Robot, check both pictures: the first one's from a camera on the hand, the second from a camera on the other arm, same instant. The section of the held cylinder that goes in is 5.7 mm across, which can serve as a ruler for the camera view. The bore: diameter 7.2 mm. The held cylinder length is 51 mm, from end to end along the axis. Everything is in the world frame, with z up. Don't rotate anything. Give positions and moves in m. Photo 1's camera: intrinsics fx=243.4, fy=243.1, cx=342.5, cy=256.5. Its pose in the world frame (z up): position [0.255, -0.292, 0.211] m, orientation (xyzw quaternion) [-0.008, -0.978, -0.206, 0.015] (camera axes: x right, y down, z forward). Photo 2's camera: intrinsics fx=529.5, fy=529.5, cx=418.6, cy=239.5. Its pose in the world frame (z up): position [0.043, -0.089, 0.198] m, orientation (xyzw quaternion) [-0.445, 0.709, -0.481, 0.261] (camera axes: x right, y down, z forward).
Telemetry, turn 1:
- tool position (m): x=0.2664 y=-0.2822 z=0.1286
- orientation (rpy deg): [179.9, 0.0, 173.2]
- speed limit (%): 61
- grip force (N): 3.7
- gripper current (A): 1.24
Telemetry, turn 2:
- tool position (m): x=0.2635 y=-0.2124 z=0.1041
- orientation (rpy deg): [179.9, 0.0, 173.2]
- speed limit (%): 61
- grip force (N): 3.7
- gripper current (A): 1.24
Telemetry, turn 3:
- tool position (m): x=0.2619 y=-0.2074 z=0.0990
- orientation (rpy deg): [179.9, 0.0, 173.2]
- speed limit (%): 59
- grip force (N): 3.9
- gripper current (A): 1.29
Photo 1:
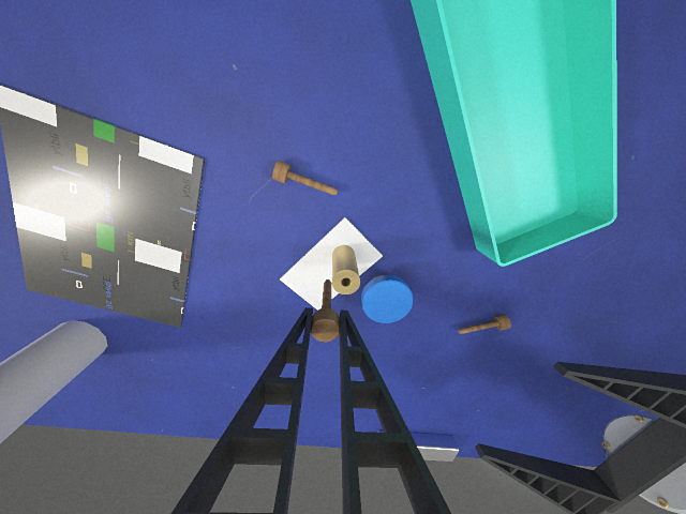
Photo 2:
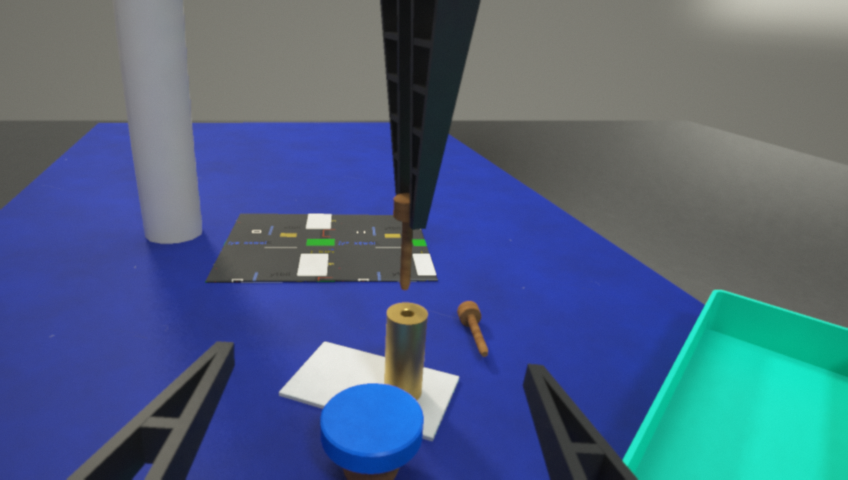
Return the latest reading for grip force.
3.9 N

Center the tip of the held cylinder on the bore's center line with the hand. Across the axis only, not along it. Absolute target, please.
x=0.2487 y=-0.2026 z=0.0990
